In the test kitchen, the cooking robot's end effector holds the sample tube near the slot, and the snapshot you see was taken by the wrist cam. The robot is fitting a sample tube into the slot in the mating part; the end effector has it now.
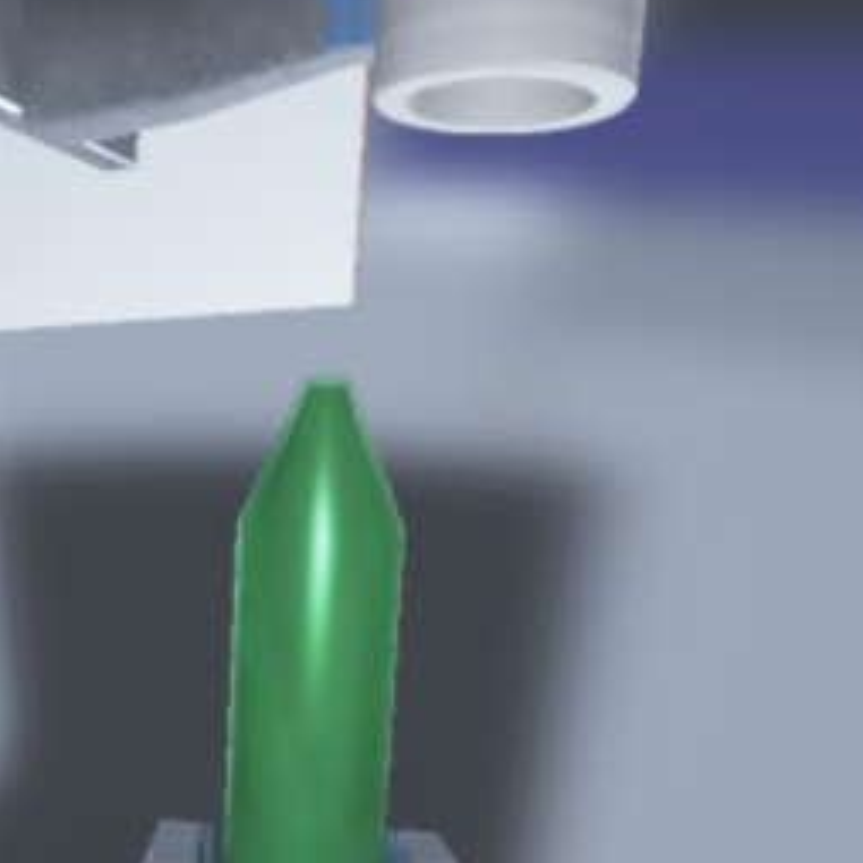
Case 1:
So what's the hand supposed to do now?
Shift the sample tube 0.012 m right and 0.003 m farther from the camera. Then guide it straight in.
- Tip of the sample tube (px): (328, 375)
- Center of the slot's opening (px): (498, 104)
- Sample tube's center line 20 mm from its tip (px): (315, 609)
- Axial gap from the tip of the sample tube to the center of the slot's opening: 0.022 m
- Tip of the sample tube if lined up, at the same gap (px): (475, 382)
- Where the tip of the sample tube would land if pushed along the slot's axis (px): (345, 93)
